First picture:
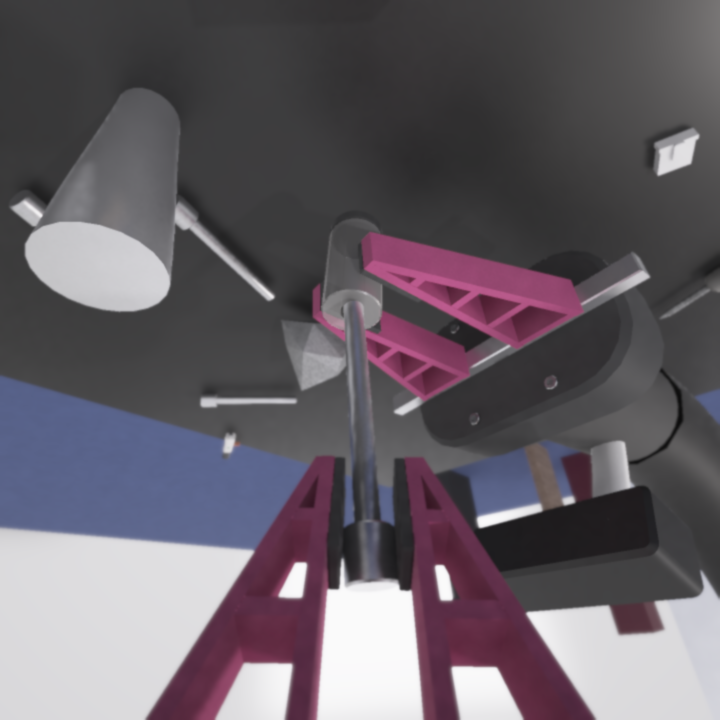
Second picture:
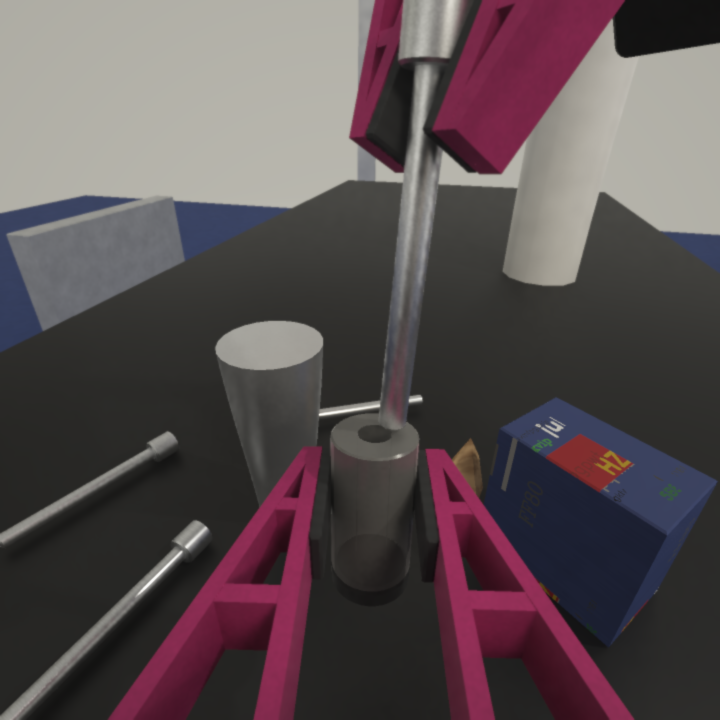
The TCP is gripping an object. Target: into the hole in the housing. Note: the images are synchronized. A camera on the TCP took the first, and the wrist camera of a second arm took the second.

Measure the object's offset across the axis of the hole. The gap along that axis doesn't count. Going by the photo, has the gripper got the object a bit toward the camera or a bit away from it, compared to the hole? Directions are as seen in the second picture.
A bit away from the camera, 2 mm.
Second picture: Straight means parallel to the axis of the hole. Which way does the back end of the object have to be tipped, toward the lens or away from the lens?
Away from the lens
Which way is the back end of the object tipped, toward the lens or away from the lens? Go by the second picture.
Toward the lens
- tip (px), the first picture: (353,305)
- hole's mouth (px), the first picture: (351,312)
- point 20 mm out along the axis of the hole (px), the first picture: (348,367)
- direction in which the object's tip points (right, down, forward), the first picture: [-0.06, -0.80, 0.60]
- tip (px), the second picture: (391,425)
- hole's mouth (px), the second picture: (374,433)
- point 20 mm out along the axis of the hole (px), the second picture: (378,339)
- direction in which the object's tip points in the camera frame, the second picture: [-0.07, 0.90, 0.43]
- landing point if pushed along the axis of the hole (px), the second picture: (391,429)
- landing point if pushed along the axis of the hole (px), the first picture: (353,303)
